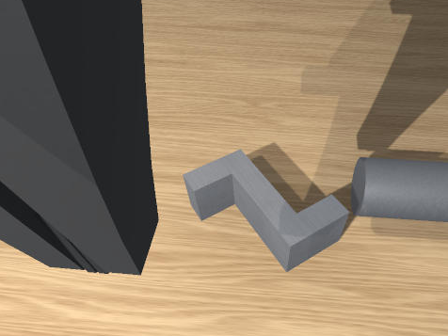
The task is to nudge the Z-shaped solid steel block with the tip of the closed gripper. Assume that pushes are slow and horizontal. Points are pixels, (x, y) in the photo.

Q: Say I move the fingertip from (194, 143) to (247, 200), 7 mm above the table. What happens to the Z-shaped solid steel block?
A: It slides along with almost no turn.
